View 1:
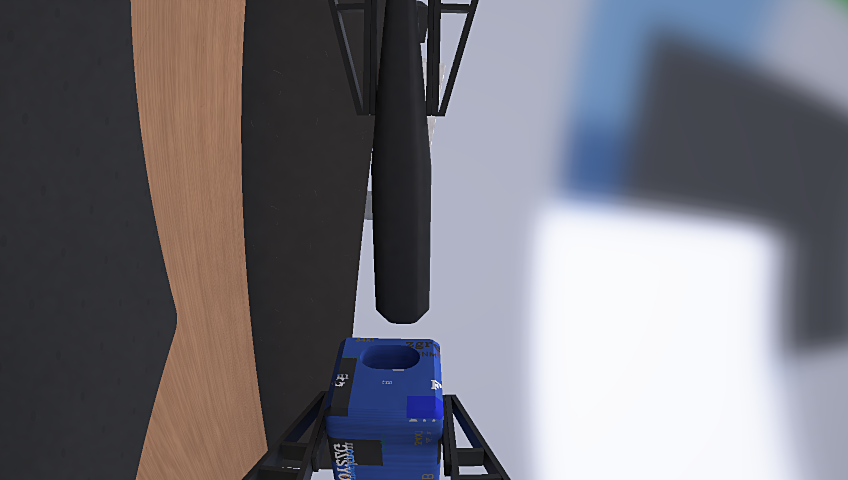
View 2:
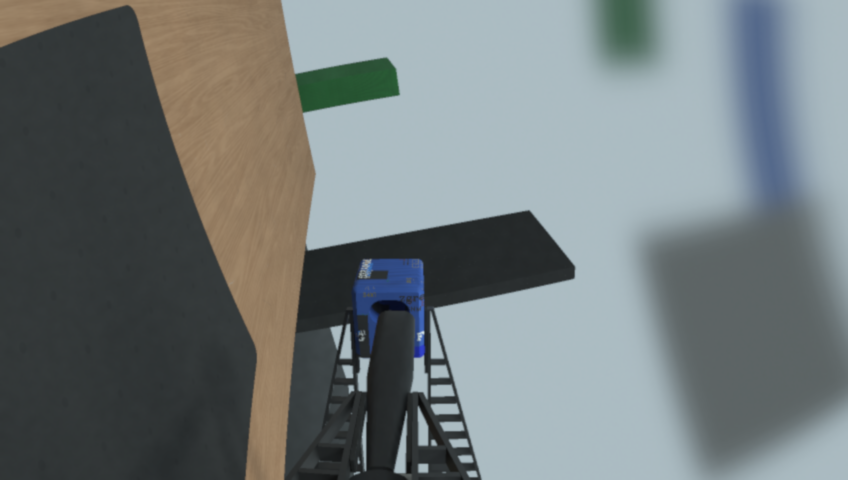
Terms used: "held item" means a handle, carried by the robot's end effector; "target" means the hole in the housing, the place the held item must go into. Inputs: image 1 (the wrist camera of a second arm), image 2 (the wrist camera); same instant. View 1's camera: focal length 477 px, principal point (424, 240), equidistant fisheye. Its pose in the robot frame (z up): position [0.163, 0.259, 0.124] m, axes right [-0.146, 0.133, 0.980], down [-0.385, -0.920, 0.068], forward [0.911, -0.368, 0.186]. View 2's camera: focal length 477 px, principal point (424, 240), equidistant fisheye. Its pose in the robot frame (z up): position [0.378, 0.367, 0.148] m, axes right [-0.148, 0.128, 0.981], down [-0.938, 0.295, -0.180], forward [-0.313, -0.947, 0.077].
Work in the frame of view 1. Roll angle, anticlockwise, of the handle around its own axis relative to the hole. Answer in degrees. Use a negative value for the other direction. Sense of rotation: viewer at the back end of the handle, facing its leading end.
-1
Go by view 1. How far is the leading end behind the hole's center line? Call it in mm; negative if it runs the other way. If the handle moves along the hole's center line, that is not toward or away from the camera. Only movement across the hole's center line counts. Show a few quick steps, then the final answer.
View 1: leading end at (402, 318), hole at (390, 356)
View 2: leading end at (396, 317), hole at (389, 312)
Let g be the gap along the axis, d the offset away from view 1's camera, and s the offset to the right in view 1
s ≈ 4.0 mm
In view 1 it looks 11.5 mm out along the axis: 0.8 g + 0.6 d - 0.01 s = 11.5
In view 2 it looks 1.7 mm out along the axis: 0.46 g - 0.87 d - 0.17 s = 1.7
Solving: g = 11.8 mm, d = 3.5 mm
Answer: 3.5
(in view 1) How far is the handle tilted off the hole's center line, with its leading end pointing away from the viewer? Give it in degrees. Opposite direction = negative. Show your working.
If it were straight, the handle would be seen about 58° from end-on
It's seen about 59° from end-on
Its back end leans 59 - 58 = 1° away from the viewer, so its leading end points toward the viewer
Answer: -1
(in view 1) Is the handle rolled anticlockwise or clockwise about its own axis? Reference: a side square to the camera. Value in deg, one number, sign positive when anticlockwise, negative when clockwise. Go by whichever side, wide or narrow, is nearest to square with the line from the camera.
-3
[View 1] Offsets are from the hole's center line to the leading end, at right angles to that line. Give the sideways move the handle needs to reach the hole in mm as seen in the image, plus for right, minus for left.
-4.0 mm
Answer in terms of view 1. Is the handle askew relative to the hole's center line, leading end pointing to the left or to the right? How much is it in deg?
Right, 1 degree
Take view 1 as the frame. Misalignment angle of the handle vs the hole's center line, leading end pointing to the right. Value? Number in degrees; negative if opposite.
1
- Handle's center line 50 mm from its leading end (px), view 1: (401, 153)
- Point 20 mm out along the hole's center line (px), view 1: (388, 301)
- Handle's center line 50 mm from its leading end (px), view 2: (389, 382)
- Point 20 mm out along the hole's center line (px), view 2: (386, 334)
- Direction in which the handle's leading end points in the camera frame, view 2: [0.00, -0.30, 0.96]
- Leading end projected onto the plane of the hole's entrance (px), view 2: (397, 305)
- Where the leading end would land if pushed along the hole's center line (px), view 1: (402, 350)
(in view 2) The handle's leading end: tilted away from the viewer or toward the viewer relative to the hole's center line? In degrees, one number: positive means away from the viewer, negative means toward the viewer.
1
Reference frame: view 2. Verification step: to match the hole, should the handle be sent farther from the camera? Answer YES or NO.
YES
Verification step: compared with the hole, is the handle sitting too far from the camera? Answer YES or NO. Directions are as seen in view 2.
NO
